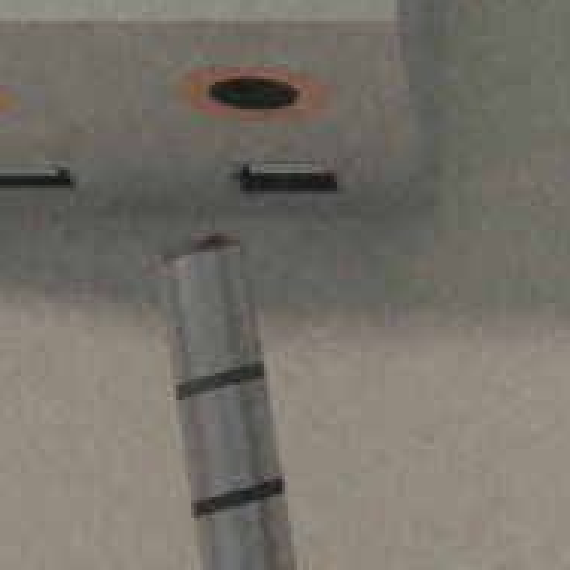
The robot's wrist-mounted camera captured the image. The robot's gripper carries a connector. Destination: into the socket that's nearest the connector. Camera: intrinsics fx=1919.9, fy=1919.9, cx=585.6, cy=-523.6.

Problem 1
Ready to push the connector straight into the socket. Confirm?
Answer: No. Swing the connector's tail end 16° to the left and 10° toward the viewer, pivoting on its leading end. Move the connector 2.8 mm to the right and 1.3 mm toward the viewer. Then guide it straight in.

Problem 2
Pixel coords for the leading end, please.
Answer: (198, 242)

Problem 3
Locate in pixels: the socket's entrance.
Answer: (253, 93)

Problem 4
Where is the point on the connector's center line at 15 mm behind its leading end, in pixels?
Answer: (233, 466)

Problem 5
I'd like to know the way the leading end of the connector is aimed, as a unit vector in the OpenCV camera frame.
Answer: [-0.25, -0.88, 0.41]

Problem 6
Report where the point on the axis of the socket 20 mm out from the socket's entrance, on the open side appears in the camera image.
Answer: (223, 376)

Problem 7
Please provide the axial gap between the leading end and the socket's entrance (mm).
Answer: 10.8 mm

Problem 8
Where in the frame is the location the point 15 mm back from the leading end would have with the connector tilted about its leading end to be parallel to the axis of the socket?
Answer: (171, 470)

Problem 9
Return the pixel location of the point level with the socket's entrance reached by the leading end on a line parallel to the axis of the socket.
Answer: (215, 97)
